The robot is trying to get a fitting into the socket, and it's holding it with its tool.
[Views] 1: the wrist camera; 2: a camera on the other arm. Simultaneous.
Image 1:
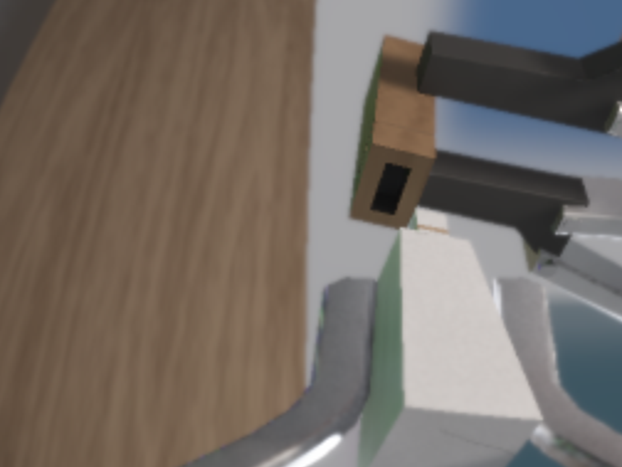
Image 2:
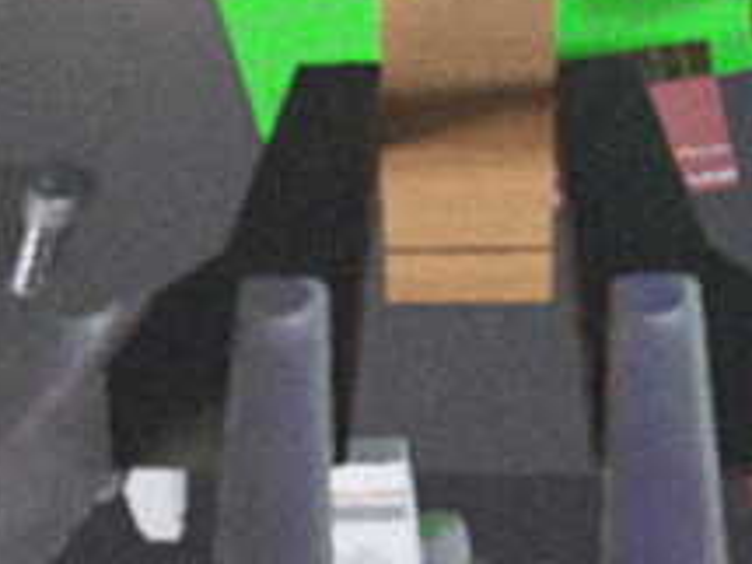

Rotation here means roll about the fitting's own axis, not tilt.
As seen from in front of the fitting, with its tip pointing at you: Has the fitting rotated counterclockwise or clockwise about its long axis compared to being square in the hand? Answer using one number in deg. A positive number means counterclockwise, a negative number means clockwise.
20

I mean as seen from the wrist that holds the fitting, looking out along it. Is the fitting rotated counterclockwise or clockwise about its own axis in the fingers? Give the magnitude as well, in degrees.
20° clockwise

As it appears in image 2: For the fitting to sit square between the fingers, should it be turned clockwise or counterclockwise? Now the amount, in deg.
20° clockwise

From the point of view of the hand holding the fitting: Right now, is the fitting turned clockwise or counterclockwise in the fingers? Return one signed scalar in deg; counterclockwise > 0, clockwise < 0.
-20
